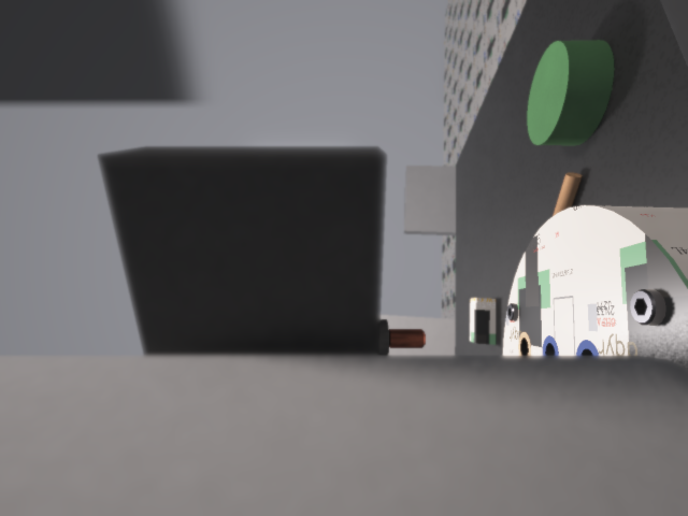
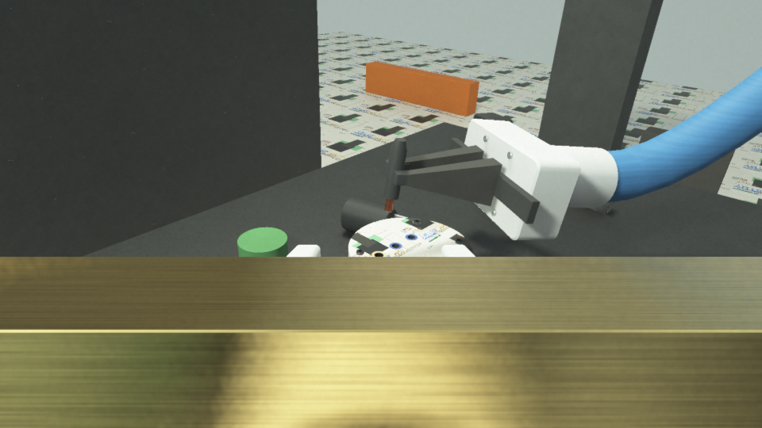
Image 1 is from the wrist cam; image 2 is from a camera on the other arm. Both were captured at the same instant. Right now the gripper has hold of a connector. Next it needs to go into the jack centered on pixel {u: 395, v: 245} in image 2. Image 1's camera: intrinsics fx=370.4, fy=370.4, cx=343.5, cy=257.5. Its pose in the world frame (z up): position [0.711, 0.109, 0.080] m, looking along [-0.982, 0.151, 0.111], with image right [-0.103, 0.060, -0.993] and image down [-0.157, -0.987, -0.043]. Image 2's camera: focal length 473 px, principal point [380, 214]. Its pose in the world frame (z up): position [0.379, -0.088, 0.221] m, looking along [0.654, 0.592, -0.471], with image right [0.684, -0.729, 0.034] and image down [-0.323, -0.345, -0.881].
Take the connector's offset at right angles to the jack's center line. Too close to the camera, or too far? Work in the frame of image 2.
Too close.
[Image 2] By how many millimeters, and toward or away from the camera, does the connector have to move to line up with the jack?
5 mm away from the camera.
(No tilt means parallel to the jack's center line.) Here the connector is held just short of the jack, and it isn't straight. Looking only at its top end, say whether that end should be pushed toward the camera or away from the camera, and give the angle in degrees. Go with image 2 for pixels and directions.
Toward the camera, 2.3°
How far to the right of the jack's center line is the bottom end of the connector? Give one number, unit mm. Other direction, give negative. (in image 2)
-7
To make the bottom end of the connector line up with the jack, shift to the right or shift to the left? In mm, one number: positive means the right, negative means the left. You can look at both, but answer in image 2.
7
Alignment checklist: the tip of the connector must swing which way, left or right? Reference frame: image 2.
right
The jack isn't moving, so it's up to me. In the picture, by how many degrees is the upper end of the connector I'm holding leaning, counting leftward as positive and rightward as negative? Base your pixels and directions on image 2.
-6.4°
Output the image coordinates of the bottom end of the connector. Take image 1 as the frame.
[424, 338]
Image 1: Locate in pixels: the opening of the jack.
[550, 354]
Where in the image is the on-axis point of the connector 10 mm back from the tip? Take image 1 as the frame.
[390, 338]
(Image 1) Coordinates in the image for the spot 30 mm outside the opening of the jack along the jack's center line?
[433, 346]
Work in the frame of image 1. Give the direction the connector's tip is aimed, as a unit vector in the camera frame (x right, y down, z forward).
[1.00, 0.00, 0.00]
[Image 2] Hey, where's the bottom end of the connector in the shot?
[388, 210]
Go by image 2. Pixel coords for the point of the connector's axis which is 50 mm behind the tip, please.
[400, 142]
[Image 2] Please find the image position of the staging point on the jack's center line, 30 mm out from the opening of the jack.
[397, 209]
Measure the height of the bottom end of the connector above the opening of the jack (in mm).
32 mm
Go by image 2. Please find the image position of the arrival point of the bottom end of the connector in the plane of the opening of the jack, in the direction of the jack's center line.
[386, 249]
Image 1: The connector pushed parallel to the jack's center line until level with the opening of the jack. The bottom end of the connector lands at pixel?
[537, 345]
